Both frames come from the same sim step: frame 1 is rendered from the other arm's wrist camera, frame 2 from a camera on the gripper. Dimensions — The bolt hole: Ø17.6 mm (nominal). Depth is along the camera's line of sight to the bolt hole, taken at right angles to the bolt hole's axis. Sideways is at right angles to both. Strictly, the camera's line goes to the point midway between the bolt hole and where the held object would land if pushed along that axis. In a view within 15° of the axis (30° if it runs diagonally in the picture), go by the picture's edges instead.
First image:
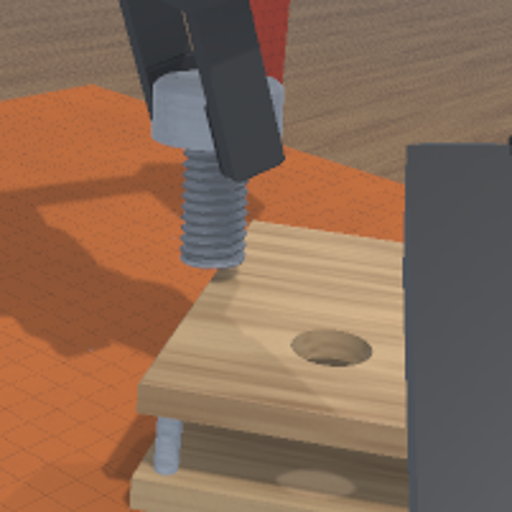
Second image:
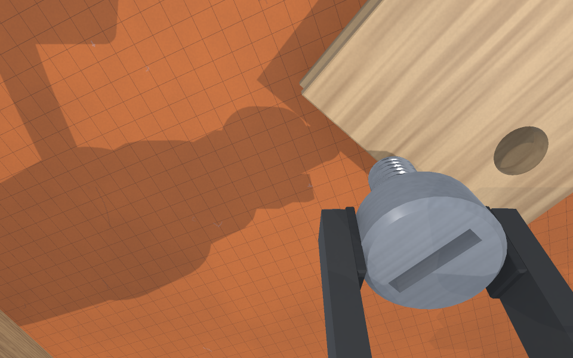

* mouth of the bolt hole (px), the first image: (331, 347)
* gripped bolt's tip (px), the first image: (212, 259)
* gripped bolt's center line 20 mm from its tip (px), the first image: (215, 177)
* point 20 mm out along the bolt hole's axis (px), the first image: (340, 259)
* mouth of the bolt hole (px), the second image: (520, 151)
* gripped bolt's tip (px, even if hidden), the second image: (391, 176)
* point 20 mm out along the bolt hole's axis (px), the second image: (569, 176)
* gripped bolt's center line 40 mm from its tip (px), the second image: (427, 252)
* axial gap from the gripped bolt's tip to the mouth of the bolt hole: 4 mm
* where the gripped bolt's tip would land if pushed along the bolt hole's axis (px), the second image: (388, 172)
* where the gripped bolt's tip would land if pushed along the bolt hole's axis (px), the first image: (211, 274)
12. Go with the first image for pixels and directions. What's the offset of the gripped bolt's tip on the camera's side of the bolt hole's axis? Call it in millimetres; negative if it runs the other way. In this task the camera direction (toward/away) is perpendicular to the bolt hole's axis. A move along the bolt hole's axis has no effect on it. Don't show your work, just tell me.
-34
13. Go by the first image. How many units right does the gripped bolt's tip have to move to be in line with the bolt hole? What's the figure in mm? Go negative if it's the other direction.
+28
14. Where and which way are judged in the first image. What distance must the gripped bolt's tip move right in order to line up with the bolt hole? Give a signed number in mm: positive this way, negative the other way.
+28
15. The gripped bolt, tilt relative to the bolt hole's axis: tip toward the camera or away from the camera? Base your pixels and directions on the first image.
toward
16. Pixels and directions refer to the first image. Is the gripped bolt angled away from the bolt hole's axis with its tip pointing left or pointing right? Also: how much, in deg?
right, 3 degrees
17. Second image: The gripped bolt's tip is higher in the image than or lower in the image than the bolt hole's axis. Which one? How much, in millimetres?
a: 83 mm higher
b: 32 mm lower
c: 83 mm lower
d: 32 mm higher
b
